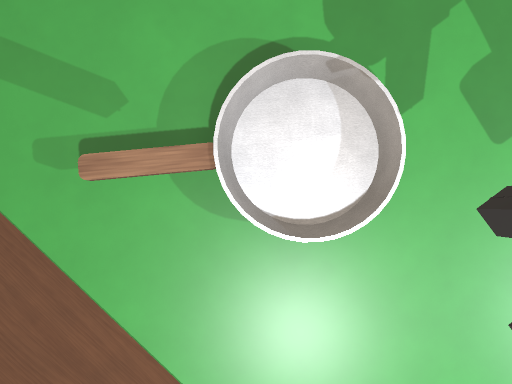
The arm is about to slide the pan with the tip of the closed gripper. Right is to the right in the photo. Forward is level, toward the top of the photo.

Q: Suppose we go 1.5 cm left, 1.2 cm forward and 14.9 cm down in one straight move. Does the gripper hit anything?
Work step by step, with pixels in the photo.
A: Path of the gripper's tip: [500, 211] to [394, 194]
Height above the table: 20.5 cm to 5.6 cm
Nothing is in the way.
Answer: No
